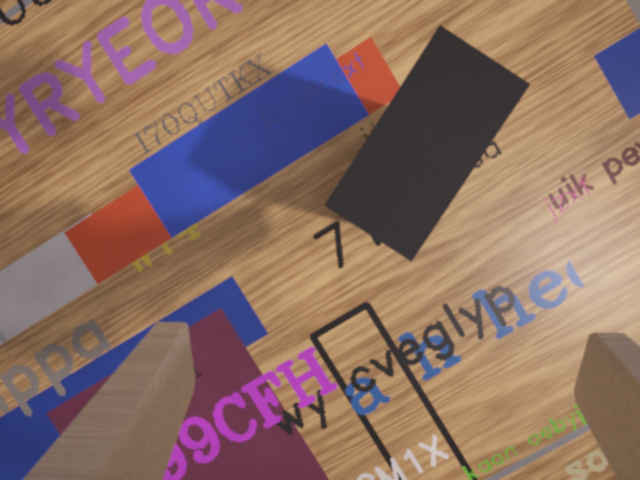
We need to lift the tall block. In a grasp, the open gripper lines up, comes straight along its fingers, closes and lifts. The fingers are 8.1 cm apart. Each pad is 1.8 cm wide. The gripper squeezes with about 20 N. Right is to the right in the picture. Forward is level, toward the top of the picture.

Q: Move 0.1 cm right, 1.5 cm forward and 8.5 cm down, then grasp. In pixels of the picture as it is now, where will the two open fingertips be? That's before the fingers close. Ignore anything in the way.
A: (260, 244) and (475, 248)

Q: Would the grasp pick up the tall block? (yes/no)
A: no

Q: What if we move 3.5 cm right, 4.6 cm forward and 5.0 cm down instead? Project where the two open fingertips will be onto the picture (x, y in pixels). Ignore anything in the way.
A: (350, 153) and (625, 156)
